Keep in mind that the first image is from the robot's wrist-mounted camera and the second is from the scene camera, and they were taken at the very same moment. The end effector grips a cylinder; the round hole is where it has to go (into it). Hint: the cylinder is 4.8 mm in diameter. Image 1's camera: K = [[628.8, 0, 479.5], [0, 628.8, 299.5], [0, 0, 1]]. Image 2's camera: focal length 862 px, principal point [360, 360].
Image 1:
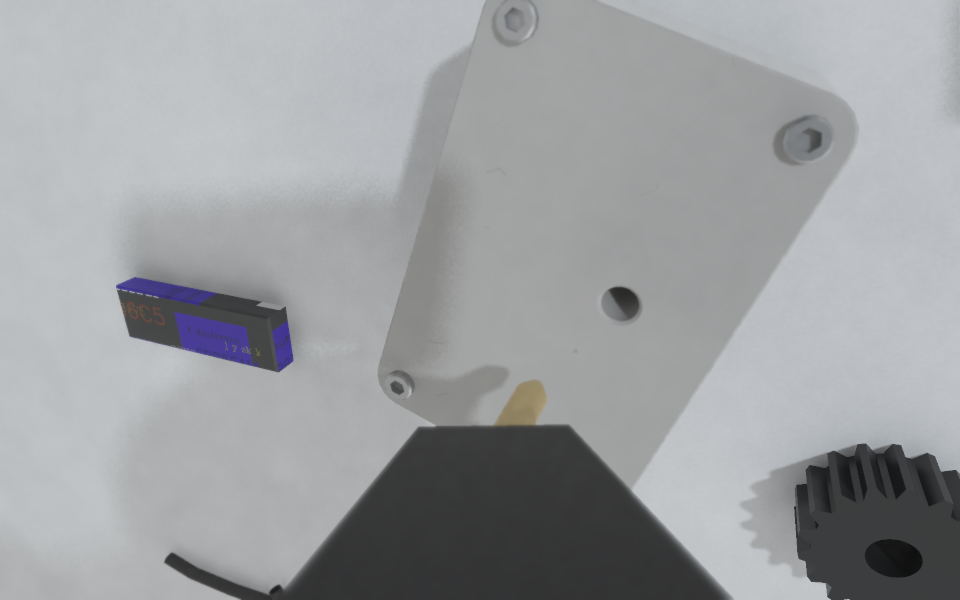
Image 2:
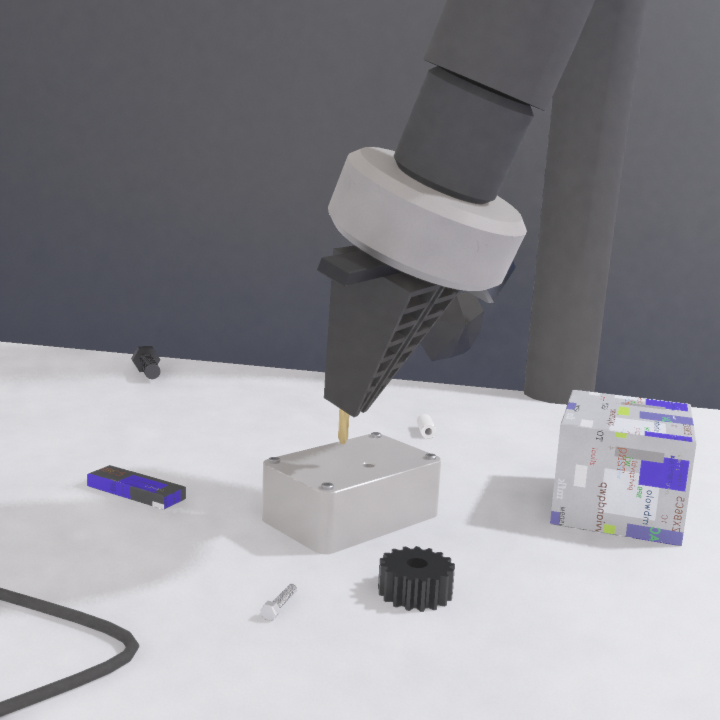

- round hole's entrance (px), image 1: [619, 305]
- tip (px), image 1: [536, 385]
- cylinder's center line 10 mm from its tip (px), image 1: [514, 424]
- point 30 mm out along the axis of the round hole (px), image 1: [569, 415]
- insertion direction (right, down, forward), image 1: [0.37, -0.40, 0.84]
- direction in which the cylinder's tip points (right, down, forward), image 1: [0.36, -0.40, 0.84]
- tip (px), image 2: [342, 443]
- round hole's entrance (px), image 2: [368, 464]
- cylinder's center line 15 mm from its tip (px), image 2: [344, 413]
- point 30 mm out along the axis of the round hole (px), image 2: [371, 404]
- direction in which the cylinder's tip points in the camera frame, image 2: [-0.05, 0.97, 0.24]
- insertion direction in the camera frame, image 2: [-0.04, 0.97, 0.24]
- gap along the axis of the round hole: 11.5 mm
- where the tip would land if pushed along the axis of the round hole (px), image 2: [341, 466]
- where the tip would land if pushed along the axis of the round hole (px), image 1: [557, 349]
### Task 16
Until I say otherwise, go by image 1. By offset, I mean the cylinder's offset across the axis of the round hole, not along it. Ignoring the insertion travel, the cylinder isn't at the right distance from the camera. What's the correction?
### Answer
Bring it closer to the camera.
